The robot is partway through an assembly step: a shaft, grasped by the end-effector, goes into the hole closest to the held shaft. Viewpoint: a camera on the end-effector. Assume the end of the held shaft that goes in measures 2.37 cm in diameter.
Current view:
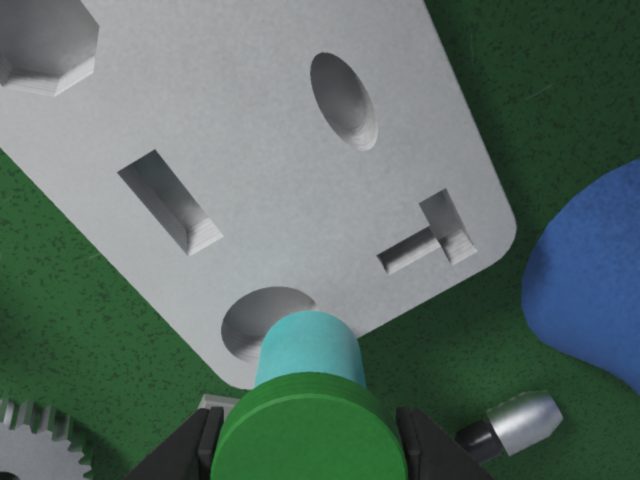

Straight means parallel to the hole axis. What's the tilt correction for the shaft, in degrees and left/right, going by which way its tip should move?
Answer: 7° left
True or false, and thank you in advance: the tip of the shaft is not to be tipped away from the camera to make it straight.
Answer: True
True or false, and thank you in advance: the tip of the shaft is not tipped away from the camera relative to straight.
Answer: False
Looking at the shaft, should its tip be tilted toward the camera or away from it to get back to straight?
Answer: toward
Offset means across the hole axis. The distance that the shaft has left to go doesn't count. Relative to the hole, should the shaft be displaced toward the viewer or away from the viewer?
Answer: Toward the viewer
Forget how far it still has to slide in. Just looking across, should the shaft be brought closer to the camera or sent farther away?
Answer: closer
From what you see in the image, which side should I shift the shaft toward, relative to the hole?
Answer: The left
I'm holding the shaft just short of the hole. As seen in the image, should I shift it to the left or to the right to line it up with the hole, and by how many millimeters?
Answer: To the left, 7.1 mm
